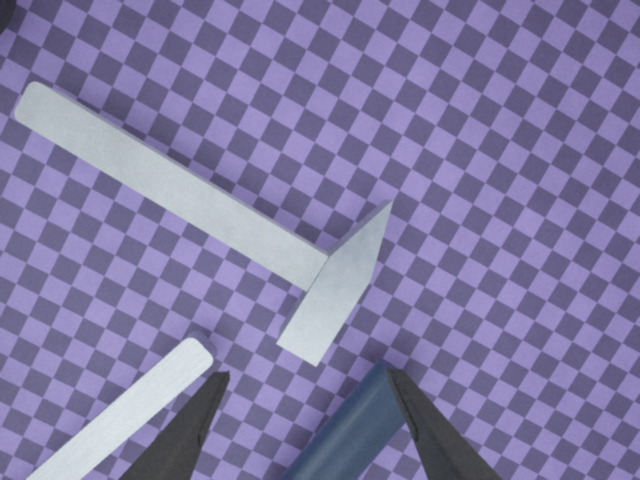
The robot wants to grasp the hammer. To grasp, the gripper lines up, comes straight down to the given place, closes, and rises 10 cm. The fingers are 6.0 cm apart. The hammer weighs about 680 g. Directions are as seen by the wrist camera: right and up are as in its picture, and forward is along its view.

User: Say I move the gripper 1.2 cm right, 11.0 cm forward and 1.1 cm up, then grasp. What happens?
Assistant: It swings in the fingers, since they grip too far from its center of mass.

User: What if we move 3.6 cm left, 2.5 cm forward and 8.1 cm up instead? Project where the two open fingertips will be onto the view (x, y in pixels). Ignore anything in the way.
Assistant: [162, 172] and [297, 172]

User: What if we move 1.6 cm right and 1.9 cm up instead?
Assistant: [273, 324] and [429, 322]

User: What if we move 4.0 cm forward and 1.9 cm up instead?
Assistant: [249, 306] and [372, 305]

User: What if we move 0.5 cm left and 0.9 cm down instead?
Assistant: [217, 398] and [374, 395]

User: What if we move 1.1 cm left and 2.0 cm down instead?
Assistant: [201, 426] and [358, 423]

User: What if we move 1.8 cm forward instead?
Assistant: [239, 360] and [379, 358]

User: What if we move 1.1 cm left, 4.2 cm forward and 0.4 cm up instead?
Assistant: [226, 338] and [348, 336]

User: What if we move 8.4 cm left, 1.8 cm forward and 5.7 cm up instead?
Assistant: [42, 227] and [184, 227]
